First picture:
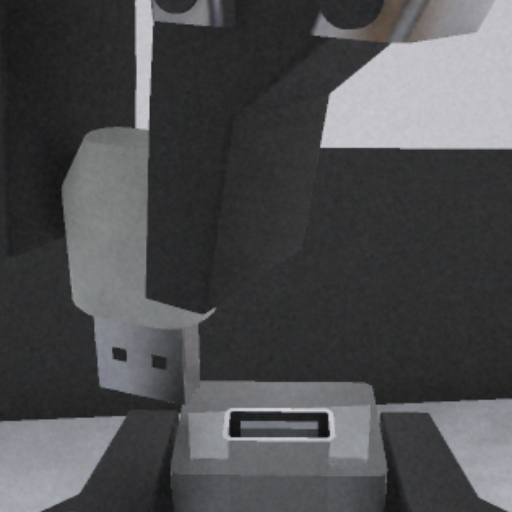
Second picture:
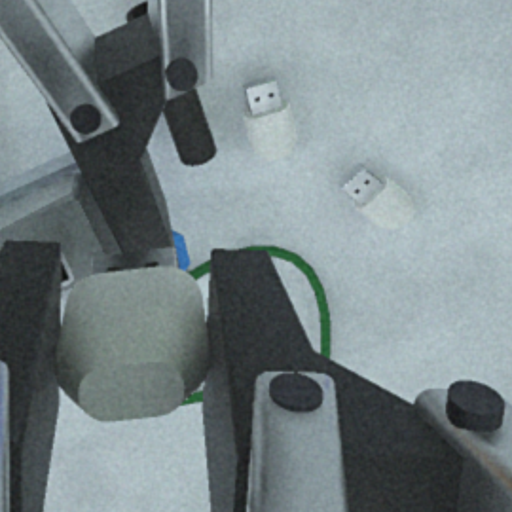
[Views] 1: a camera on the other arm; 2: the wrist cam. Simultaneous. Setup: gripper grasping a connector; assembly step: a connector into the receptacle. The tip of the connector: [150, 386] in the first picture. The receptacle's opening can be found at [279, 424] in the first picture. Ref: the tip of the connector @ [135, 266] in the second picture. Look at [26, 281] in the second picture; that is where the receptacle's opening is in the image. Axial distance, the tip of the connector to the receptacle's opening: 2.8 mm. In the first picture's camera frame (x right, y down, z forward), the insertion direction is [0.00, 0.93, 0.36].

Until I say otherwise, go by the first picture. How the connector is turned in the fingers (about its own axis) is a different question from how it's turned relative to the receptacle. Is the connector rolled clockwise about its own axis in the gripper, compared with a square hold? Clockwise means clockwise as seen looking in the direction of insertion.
no
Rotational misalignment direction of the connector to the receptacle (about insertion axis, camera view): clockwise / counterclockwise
clockwise
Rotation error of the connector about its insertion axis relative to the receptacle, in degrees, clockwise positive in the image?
+17
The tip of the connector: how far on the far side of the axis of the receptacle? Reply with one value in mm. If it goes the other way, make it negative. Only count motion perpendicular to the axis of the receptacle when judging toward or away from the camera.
+5
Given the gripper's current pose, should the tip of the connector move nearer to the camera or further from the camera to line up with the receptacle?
nearer
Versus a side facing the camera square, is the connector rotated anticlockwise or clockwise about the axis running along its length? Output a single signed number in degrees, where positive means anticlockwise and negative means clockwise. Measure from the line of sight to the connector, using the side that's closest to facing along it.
-29
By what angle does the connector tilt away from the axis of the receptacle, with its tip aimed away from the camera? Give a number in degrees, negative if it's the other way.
0
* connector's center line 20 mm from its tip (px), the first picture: [141, 243]
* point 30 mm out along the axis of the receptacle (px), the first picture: [280, 198]
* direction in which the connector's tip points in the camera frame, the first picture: [-0.01, 0.93, 0.36]
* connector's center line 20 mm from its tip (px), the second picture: [133, 333]
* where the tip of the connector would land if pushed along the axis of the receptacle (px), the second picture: [135, 258]
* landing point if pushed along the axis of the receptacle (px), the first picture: [151, 405]
